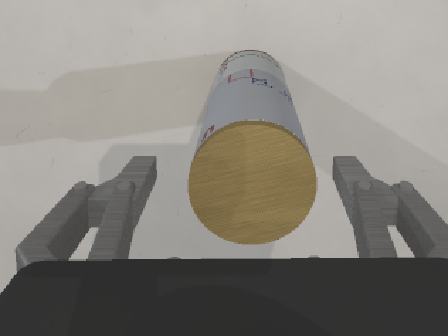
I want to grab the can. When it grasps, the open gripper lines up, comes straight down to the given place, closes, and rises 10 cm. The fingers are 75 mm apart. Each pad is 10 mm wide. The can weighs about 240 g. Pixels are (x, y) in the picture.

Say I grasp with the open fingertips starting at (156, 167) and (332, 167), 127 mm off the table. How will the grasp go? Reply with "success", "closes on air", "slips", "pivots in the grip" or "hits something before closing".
success
